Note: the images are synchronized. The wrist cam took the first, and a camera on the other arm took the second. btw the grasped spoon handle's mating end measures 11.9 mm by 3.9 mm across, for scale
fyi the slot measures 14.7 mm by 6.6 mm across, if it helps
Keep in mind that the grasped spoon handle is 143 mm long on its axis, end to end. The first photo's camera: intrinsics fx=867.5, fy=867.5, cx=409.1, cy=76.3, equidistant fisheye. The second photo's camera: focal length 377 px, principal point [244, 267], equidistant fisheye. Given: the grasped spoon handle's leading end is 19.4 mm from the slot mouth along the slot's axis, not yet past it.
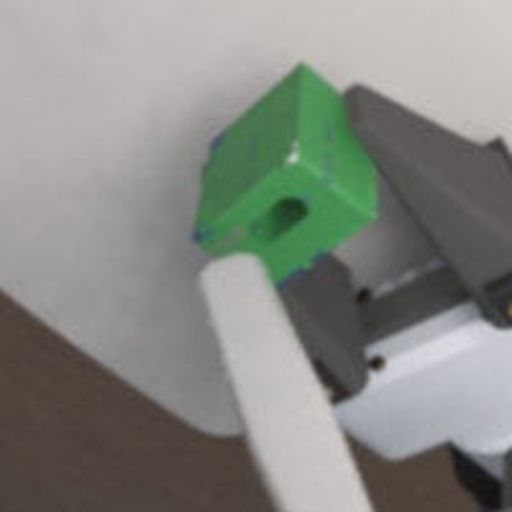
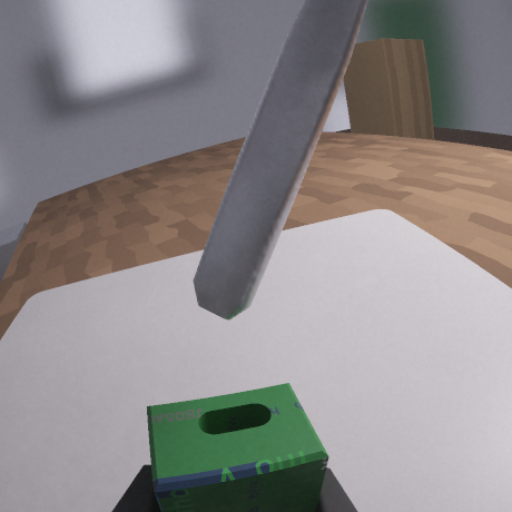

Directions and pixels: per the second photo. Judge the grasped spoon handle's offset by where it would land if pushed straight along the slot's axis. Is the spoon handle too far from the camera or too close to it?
Too far from the camera, by 10 mm.

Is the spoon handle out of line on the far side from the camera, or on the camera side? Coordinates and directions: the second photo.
On the far side from the camera, 10 mm.

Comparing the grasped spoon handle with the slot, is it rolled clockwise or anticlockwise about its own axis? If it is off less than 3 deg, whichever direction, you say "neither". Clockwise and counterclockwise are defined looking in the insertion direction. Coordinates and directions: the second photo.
clockwise

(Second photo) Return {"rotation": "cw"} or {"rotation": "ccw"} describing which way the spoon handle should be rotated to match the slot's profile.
{"rotation": "ccw"}

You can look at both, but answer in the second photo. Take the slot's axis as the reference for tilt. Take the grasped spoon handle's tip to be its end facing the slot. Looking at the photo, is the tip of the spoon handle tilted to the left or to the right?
To the left.

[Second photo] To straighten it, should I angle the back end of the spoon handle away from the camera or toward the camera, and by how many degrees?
Toward the camera, 4 degrees

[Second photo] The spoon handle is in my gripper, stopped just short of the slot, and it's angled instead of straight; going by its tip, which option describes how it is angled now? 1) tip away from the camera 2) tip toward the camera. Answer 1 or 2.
2

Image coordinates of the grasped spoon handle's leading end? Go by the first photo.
[226, 263]

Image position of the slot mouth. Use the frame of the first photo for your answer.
[277, 220]

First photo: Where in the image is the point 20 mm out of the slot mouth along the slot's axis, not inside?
[272, 292]

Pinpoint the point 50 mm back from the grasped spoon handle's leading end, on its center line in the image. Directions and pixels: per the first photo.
[291, 431]

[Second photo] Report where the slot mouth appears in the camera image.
[235, 418]

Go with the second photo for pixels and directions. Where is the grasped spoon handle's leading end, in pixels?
[214, 311]

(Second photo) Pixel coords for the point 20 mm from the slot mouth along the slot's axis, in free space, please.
[231, 336]

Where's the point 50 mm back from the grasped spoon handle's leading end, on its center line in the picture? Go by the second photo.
[314, 55]

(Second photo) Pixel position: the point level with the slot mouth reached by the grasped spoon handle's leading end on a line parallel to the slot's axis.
[220, 387]

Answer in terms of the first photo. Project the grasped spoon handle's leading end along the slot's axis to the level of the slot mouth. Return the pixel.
[236, 195]
